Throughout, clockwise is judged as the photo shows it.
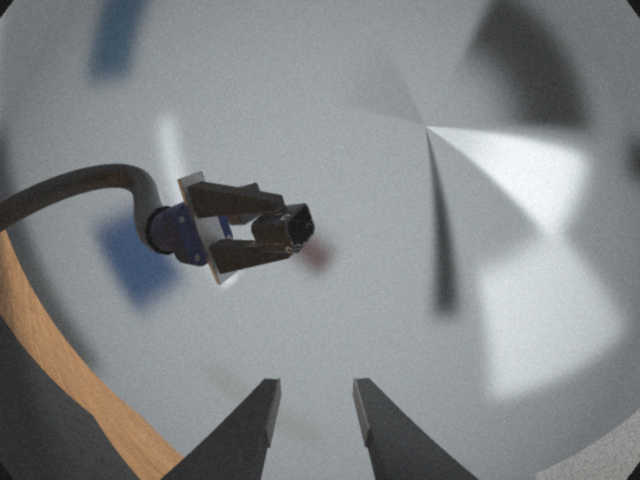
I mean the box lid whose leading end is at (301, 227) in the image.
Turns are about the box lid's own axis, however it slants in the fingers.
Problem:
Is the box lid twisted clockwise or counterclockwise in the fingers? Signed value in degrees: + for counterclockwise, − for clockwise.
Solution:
8

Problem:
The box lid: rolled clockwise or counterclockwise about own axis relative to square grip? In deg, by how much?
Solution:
8 deg counterclockwise
